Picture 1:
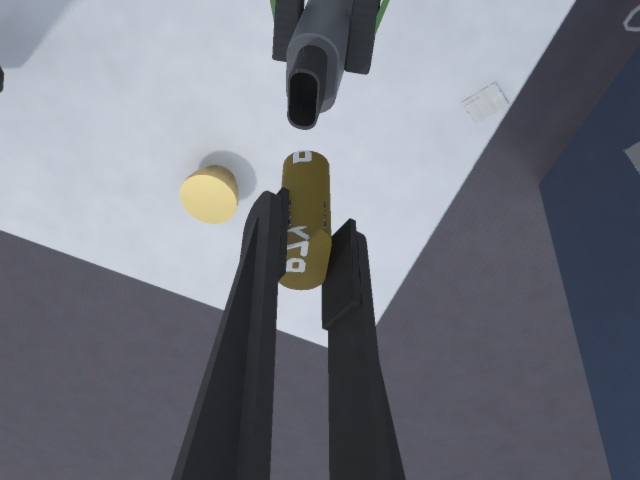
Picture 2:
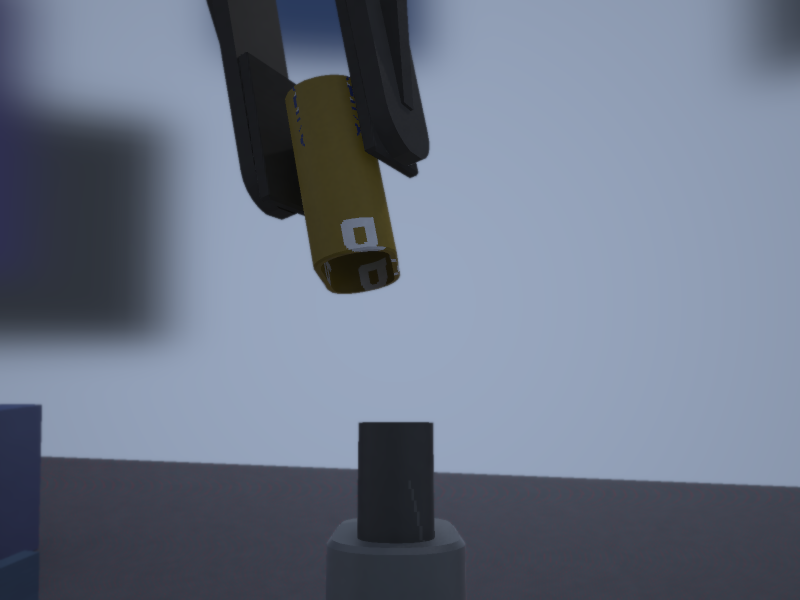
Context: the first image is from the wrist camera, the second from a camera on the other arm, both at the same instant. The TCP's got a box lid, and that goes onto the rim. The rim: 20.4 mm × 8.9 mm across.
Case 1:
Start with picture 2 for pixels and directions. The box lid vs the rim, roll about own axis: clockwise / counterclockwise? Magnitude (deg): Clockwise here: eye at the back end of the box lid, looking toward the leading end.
clockwise, 3°
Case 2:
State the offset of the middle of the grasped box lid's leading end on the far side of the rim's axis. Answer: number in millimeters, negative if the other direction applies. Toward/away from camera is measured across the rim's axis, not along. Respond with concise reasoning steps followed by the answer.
Picture 2: leading end at (360, 274), rim at (395, 423)
Picture 1: leading end at (304, 183), rim at (302, 100)
Let g be the gap along the axis, d the offset away from picture 2's camera, and s the offset to the right in picture 2
s ≈ -5.2 mm
In picture 2 it looks 22.7 mm out along the axis: 1.0 g - 0.02 d = 22.7
In picture 1 it looks 20.6 mm out along the axis: 0.58 g + 0.78 d + 0.22 s = 20.6
Solving: g = 22.9 mm, d = 10.8 mm
Answer: 10.8
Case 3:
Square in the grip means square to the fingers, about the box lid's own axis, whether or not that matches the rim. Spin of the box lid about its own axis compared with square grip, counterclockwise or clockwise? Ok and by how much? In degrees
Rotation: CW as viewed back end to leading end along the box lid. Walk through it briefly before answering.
Across its leading end, its midline runs from (321, 281) to (399, 266)
Square in the fingers, that would run from (328, 285) to (394, 262)
So it's rolled about 27° counterclockwise
Answer: counterclockwise, 27°
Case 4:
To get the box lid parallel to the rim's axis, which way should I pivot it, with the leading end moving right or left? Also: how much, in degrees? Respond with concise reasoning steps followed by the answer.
Leading end at (360, 274)
20 mm back along its center line: (338, 157)
If it were straight, that would be at (361, 154)
The difference has a component of 23.4 px left
At about 6.19 px/mm, that's 23.4 / 6.19 = 3.8 mm
Its back end leans asin(3.8 / 20) = 11° that way, so its leading end points right
Answer: left, 11°
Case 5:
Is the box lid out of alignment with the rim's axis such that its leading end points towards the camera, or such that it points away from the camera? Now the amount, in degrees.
towards, 1°
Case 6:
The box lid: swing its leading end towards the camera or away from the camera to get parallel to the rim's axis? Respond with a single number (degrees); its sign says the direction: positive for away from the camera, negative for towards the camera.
1
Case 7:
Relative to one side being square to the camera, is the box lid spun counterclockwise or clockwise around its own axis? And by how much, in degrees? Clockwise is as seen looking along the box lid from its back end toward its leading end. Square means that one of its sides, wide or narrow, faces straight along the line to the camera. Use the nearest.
clockwise, 3°
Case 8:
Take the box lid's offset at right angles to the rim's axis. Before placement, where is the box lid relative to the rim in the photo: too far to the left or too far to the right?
It's too far to the left.
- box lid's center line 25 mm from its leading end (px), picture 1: (303, 253)
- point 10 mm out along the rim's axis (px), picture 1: (295, 120)
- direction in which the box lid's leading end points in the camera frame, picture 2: [0.19, 0.96, -0.22]
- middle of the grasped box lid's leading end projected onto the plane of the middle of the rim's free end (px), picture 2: (358, 425)
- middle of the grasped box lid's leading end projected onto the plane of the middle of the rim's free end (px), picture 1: (319, 133)
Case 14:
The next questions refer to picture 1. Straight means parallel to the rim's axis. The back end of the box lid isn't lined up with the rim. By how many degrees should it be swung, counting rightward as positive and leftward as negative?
-11°
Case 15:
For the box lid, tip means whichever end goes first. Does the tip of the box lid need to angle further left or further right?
Further right
